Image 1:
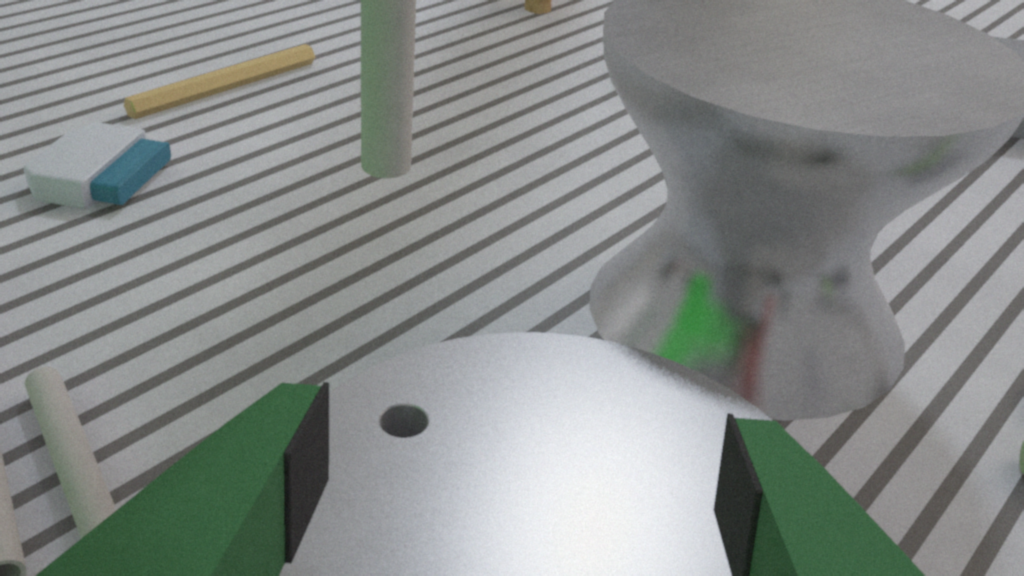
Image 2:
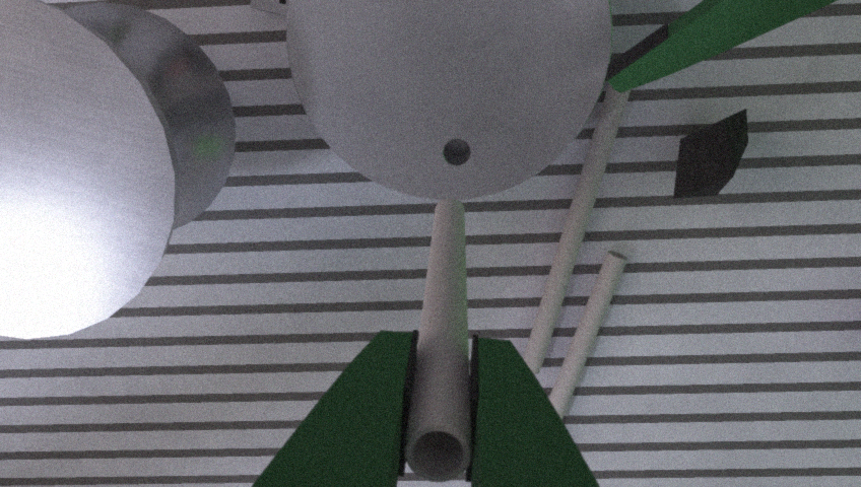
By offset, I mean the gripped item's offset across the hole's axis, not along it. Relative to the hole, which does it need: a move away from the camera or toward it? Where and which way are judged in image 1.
toward
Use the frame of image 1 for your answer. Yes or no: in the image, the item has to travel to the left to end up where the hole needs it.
No
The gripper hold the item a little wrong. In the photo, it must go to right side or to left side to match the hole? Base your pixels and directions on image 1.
Right side
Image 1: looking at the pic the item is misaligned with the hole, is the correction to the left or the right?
to the right
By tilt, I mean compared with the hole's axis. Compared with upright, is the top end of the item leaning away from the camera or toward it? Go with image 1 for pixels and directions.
toward
